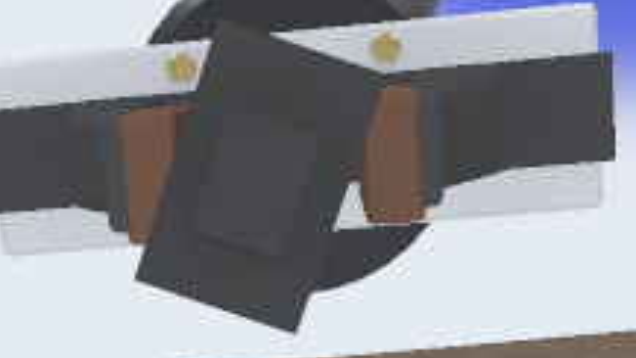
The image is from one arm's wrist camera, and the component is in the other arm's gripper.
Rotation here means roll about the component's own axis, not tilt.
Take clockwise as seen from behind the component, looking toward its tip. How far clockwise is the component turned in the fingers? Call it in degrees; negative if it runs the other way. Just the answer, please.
-24

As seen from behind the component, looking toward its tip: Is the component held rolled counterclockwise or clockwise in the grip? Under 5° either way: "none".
counterclockwise

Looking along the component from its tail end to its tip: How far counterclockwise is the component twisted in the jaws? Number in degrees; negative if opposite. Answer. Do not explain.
24
